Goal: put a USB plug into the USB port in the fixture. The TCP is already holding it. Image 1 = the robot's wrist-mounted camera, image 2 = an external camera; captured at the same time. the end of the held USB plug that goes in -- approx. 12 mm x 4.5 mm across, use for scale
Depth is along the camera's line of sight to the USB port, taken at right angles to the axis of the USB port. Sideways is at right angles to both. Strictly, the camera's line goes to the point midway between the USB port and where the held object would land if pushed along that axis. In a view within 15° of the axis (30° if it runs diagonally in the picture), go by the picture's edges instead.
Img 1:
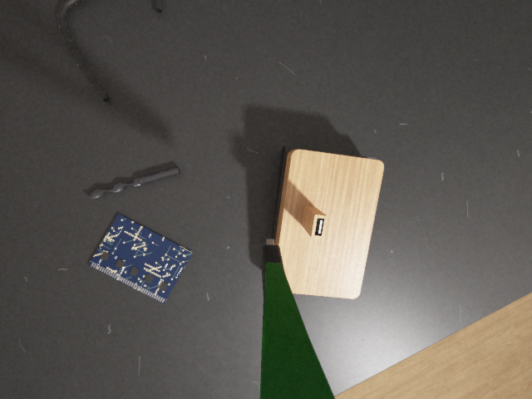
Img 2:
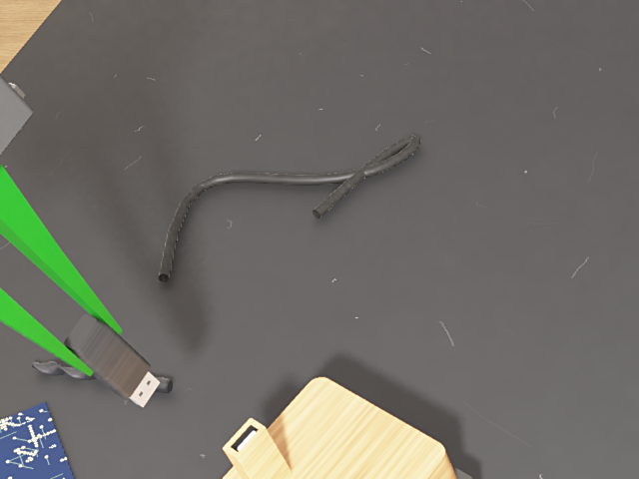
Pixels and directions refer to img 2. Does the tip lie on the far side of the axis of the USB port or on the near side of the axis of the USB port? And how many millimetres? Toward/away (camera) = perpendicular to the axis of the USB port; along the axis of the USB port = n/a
29.9 mm to the far side
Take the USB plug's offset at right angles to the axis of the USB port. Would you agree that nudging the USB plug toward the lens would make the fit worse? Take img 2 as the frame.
No
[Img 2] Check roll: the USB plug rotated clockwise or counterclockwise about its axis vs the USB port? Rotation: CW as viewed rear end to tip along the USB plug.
counterclockwise
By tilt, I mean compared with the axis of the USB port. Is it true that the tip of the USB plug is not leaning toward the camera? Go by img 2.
Yes
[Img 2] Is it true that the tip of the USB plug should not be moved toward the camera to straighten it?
No
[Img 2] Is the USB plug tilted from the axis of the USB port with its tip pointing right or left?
right
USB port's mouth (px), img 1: (319, 227)
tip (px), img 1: (269, 247)
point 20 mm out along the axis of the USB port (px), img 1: (327, 235)
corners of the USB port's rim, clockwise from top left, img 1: (317, 217), (324, 218), (321, 236), (314, 235)
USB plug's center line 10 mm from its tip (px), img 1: (270, 255)
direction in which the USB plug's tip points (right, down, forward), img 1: [-0.05, -0.31, 0.95]
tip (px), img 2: (148, 393)
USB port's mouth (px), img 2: (244, 438)
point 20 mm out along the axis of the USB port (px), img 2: (226, 409)
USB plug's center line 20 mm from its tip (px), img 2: (122, 369)
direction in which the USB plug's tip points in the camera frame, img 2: [0.40, 0.54, 0.74]
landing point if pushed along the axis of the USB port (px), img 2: (168, 421)
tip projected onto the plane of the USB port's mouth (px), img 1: (267, 238)
